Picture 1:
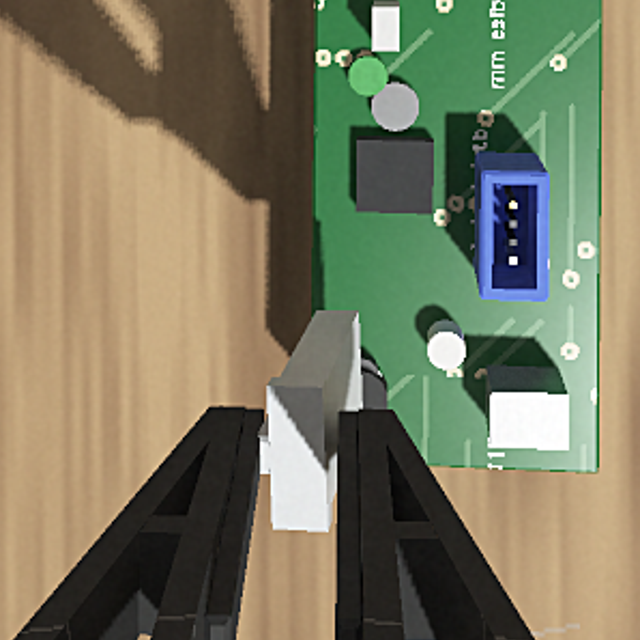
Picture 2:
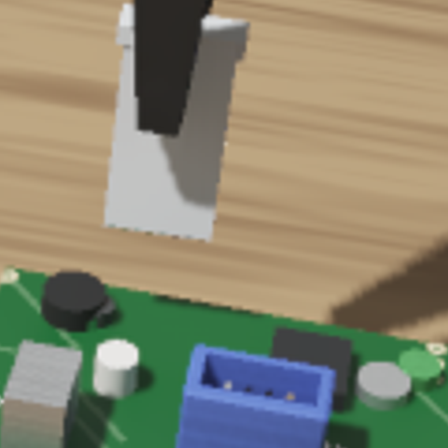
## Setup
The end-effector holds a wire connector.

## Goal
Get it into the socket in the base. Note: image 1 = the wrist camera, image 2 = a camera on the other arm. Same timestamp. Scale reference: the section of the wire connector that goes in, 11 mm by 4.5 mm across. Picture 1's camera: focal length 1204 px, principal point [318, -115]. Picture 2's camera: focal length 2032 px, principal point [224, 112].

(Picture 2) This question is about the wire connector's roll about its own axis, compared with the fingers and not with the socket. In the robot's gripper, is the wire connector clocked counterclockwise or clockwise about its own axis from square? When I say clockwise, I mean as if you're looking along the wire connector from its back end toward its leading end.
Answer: Counterclockwise

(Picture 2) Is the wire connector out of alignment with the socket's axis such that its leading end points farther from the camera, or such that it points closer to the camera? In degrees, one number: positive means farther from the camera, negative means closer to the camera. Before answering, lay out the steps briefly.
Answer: If it were straight, the wire connector would be seen about 53° from end-on
It's seen about 60° from end-on
Its back end leans 60 - 53 = 7° farther from the camera, so its leading end points closer to the camera
Final answer: -7

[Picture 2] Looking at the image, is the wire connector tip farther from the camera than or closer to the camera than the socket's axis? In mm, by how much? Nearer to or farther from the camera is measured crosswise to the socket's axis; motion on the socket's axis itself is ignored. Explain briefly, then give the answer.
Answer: Picture 2: leading end at [159, 224], socket at [261, 379]
Picture 1: leading end at [340, 361], socket at [514, 236]
Let g be the gap along the axis, d the offset away from picture 2's camera, and s the offset to the right in picture 2
s ≈ -12.1 mm
In picture 2 it looks 13.8 mm out along the axis: 0.75 g + 0.66 d + 0.03 s = 13.8
In picture 1 it looks -21.9 mm across the axis (right is positive): -0.96 d + 0.29 s = -21.9
Solving: g = 2.0 mm, d = 19.2 mm
Final answer: 19.2 mm farther

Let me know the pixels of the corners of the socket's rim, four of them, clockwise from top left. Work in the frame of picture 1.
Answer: [493, 183], [537, 184], [536, 290], [492, 288]

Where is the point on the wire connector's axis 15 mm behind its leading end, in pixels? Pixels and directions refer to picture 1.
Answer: [313, 420]

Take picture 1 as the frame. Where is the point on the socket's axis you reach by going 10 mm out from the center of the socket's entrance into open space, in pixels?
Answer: [524, 264]

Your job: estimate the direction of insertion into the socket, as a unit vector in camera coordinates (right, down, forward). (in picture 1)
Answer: [0.07, 0.02, 1.00]

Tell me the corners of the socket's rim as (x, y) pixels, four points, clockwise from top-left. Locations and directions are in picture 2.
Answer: [206, 352], [322, 373], [317, 406], [199, 385]

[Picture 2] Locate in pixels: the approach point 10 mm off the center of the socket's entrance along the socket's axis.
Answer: [274, 298]

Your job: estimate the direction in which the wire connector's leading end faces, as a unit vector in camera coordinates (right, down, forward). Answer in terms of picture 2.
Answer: [-0.12, 0.88, 0.45]

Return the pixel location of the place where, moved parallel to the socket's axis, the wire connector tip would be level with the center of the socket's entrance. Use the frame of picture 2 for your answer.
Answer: [157, 239]

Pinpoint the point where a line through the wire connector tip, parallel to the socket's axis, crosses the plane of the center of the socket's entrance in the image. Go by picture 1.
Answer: [341, 354]
